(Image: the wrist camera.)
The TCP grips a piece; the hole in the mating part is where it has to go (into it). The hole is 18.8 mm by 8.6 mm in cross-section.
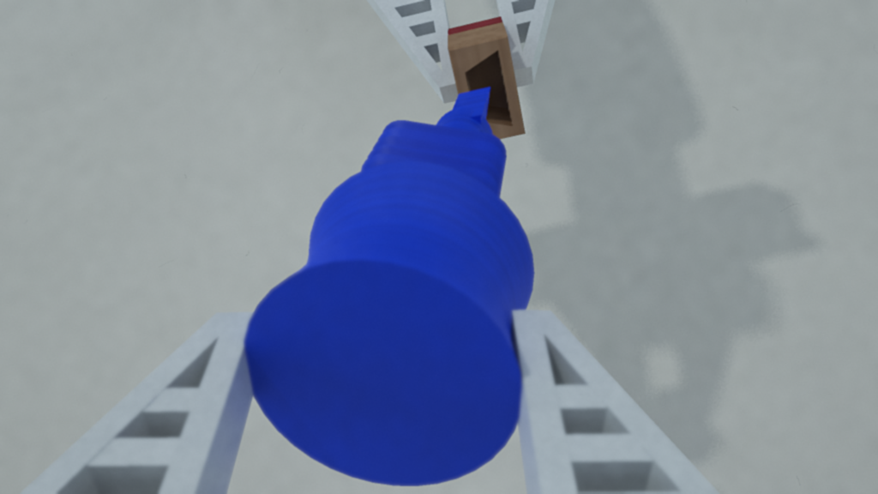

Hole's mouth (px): (487, 93)
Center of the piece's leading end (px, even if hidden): (471, 117)
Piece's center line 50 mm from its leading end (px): (432, 231)
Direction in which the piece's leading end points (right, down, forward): [0.17, -0.53, 0.83]
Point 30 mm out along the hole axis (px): (495, 136)
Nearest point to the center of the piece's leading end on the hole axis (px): (490, 108)
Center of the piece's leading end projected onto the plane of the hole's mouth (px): (469, 102)

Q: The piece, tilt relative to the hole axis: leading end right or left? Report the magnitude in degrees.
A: Right, 9 deg

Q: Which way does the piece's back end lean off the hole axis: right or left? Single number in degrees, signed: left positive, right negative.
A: 9

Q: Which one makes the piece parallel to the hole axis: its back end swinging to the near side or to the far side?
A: Near side

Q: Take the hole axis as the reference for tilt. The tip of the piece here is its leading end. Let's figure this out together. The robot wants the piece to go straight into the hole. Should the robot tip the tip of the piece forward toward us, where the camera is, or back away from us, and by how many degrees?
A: Back away from us, 2 degrees.

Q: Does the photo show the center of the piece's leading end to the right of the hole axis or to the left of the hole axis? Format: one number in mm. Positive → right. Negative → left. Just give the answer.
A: -4.5

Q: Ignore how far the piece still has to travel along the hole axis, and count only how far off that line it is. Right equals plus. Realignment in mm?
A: 4.5 mm

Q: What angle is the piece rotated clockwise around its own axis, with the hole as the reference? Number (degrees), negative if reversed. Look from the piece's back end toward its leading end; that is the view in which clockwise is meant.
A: 19

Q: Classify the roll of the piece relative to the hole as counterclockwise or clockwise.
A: Clockwise

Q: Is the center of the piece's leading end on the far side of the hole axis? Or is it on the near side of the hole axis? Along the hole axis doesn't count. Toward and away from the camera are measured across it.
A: Far side

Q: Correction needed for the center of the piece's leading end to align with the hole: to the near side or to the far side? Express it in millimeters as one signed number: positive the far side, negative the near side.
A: -1.6
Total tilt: 10 deg
